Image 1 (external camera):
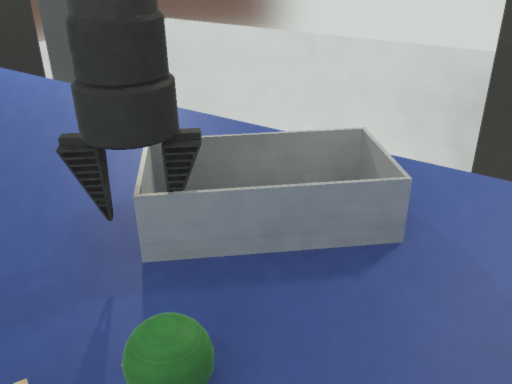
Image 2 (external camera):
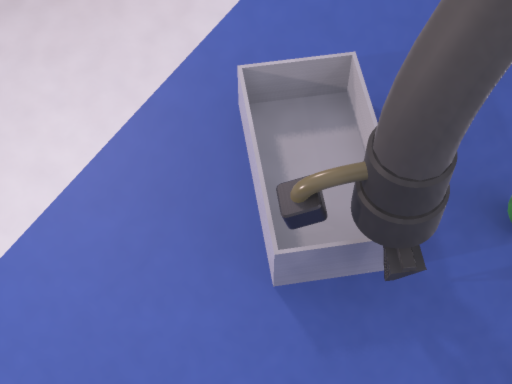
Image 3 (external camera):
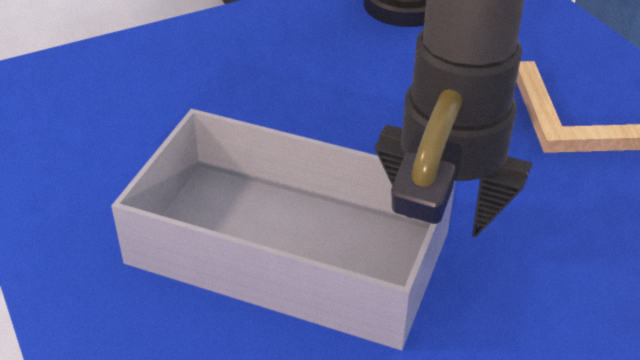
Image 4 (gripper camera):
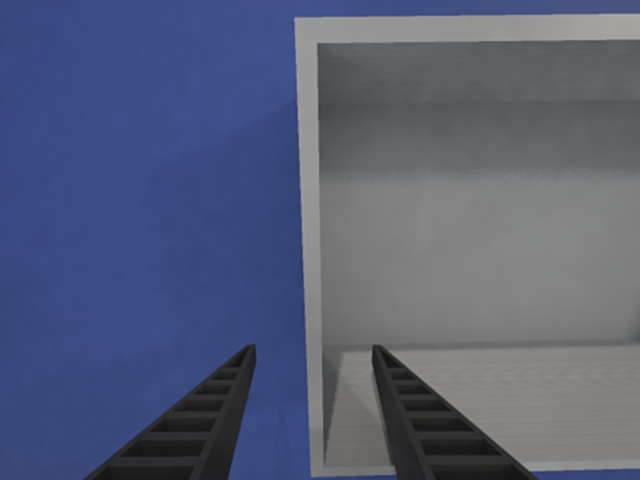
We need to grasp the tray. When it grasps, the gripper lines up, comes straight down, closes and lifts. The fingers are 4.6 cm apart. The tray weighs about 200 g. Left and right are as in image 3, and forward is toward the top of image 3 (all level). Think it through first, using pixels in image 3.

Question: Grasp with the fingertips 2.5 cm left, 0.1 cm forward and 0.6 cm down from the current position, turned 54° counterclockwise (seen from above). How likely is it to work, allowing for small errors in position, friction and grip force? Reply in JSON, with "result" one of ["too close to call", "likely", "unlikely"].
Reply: Open fingertips: (381, 239) and (432, 217)
Their height above the table: 2.3 cm
Way in: a finger hits the tray at (447, 183).
Answer: {"result": "unlikely"}
